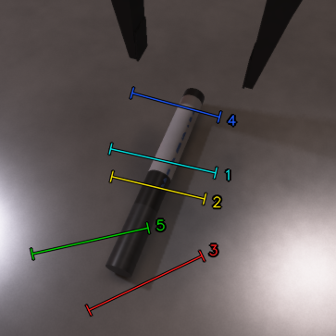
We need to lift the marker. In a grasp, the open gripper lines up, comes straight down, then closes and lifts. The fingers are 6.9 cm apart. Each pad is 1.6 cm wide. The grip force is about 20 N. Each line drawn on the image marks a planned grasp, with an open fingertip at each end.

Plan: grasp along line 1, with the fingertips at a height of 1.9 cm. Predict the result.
The fingers miss it, and close on air.
